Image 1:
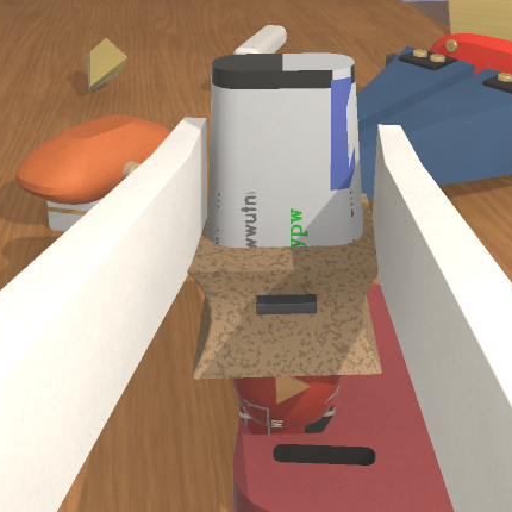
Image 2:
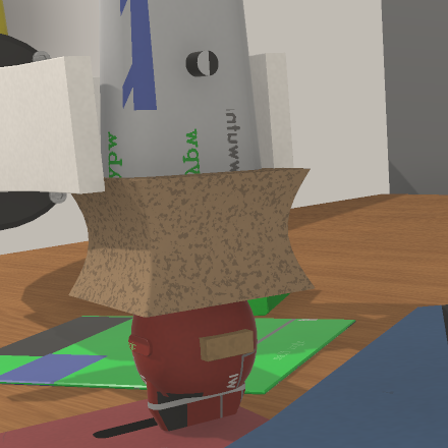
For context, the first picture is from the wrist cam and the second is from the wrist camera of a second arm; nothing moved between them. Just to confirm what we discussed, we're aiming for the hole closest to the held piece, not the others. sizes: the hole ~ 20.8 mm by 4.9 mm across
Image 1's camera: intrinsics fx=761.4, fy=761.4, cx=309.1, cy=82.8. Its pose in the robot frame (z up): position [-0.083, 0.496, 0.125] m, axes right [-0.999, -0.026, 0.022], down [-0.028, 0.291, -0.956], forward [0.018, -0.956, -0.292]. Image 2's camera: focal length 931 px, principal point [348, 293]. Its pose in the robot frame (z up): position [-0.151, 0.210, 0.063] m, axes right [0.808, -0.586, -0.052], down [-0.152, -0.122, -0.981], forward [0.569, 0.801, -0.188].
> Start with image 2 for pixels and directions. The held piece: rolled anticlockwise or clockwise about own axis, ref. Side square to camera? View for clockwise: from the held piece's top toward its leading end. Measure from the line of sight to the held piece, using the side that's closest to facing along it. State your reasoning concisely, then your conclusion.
Across its leading end, its midline runs from [162, 429] to [234, 411]
Square to the camera, that would run from [157, 423] to [241, 416]
So it's rolled about 30° anticlockwise
Final answer: Anticlockwise
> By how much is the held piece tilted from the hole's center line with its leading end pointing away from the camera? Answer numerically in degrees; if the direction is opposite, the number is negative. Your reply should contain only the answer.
0
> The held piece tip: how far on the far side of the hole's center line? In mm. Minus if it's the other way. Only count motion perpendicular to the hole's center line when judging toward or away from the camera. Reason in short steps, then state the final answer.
Image 2: leading end at [199, 420], hole at [147, 423]
Image 1: leading end at [287, 428], hole at [324, 454]
Let g be the gap along the axis, d the offset away from image 2's camera, and s the offset to the right in image 2
s ≈ 9.8 mm
In image 2 it looks -0.6 mm out along the axis: 0.95 g + 0.3 d - 0.01 s = -0.6
In image 1 it looks 4.6 mm out along the axis: 0.73 g - 0.63 d + 0.26 s = 4.6
Solving: g = 0.4 mm, d = -2.8 mm
Final answer: -2.8
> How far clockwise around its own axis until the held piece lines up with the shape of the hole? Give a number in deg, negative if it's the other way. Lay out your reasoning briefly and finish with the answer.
Across its leading end, its midline runs from [162, 429] to [234, 411]
Matched to the hole, that would run from [161, 429] to [236, 411]
So it's rolled about 4° anticlockwise
Final answer: 4
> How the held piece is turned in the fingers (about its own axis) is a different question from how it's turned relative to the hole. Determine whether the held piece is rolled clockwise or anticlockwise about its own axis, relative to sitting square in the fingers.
Anticlockwise
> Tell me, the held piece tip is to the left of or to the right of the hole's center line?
Right
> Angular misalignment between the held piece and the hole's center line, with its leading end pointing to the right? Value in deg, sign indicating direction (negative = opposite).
-1
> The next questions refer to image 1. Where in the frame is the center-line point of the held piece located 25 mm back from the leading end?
[286, 325]
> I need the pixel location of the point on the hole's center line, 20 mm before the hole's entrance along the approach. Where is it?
[327, 370]
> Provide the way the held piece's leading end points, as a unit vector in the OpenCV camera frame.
[0.00, 0.96, 0.29]
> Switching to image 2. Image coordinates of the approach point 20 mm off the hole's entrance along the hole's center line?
[137, 320]
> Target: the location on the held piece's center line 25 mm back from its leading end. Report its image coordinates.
[191, 289]
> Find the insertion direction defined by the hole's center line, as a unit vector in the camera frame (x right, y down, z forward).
[0.05, 0.98, 0.19]
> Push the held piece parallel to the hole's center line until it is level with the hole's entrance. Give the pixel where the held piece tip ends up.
[199, 422]
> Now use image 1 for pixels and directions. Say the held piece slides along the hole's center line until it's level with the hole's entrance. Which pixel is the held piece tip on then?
[287, 429]
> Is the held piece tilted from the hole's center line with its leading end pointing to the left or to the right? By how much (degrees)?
Right, 1°
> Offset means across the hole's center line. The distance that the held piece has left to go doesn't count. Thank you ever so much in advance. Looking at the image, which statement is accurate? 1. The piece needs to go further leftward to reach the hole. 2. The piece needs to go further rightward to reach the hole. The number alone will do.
2
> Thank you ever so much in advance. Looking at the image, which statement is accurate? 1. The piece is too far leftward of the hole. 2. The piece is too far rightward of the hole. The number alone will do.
1
